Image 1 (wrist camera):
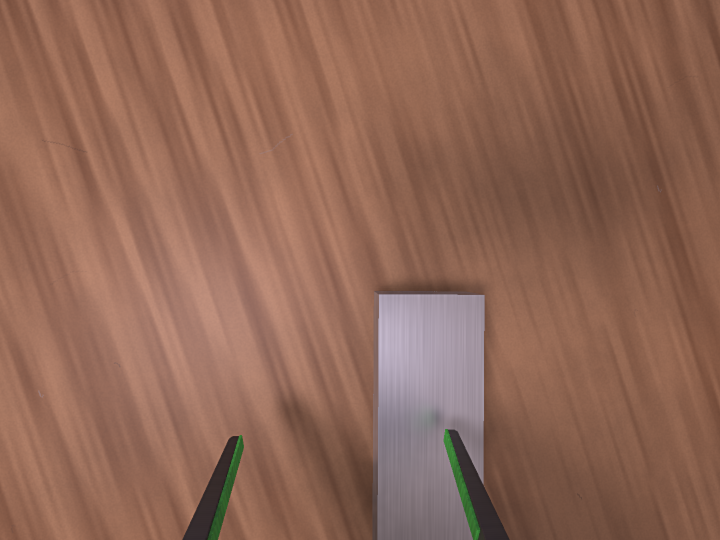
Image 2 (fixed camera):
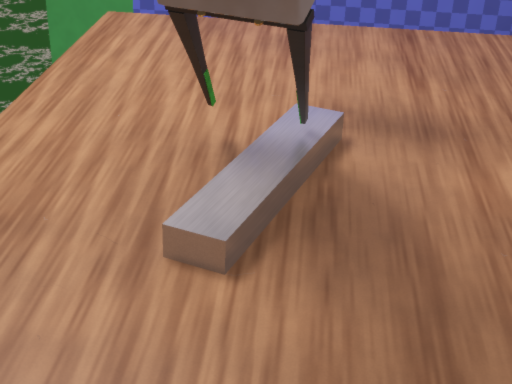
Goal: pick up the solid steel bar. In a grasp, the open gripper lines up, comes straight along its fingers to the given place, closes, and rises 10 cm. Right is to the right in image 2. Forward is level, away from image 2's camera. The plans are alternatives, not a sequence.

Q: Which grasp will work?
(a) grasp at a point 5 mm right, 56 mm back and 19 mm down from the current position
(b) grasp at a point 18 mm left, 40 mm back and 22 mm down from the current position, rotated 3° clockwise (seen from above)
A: (a)
